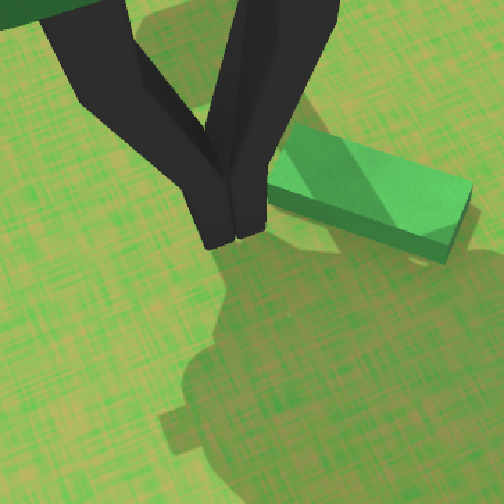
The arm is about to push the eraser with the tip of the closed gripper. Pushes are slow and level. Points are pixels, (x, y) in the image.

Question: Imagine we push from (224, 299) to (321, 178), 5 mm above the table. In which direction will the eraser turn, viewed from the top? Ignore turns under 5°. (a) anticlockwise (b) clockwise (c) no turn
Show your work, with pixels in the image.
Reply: In the image, it goes mostly up.
The center of mass is at (369, 193).
The push's line passes left of the center of mass.
Pushing up, left of the center of mass, turns it clockwise.
Answer: b
